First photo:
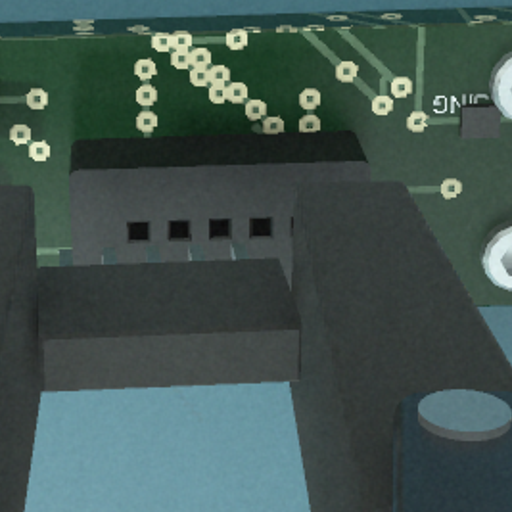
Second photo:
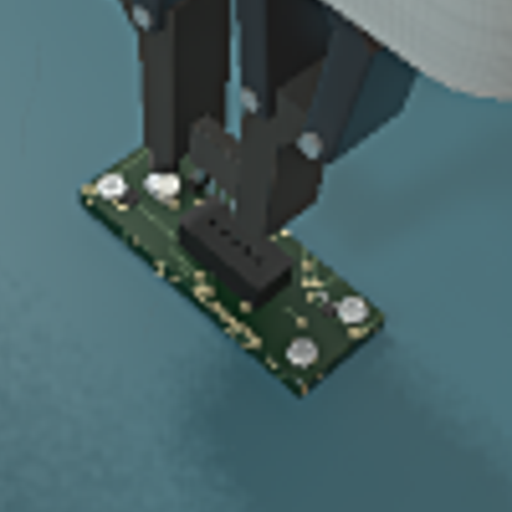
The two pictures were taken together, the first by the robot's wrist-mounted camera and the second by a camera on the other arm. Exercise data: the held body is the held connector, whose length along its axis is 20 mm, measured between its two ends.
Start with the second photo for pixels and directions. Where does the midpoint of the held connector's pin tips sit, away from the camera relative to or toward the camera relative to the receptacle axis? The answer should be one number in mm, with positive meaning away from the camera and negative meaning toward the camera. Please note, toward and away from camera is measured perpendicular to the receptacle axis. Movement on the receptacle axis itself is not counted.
4.8
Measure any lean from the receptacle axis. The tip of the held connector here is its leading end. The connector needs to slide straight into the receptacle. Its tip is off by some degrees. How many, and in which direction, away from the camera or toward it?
2 degrees, away from the camera.
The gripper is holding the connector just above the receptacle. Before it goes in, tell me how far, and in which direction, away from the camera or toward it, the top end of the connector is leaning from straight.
2 degrees, toward the camera
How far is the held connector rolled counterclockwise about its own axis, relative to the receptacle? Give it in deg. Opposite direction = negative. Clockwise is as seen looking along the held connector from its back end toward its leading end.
-1
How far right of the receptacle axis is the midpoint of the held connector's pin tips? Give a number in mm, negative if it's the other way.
-3.8
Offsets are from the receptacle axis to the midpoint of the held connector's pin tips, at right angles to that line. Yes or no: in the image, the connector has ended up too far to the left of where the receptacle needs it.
Yes
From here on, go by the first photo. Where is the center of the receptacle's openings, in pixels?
[220, 229]
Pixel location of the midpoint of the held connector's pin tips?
[151, 251]
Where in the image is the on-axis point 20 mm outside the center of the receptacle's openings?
[236, 326]
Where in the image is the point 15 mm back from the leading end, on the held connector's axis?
[166, 329]
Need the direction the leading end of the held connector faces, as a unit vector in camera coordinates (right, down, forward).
[-0.06, -0.39, 0.92]
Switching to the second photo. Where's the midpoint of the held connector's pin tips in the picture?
[222, 200]
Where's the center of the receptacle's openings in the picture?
[235, 240]
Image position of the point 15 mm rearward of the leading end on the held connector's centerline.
[228, 159]
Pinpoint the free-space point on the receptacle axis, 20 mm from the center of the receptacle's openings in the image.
[241, 184]
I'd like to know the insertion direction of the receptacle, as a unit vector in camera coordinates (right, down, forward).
[-0.02, 0.49, 0.87]
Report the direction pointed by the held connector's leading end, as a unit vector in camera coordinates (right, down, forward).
[-0.05, 0.46, 0.89]
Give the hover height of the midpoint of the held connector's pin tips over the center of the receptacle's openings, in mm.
7.6
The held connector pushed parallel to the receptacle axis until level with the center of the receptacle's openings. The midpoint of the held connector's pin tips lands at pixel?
[220, 221]
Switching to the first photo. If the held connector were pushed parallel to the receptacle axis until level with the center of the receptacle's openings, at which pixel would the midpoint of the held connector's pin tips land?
[149, 218]
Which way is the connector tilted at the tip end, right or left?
Left
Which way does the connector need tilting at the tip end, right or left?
Right
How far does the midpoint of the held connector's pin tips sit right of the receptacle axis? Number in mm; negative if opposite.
-5.9
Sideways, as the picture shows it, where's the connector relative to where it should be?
Too far left
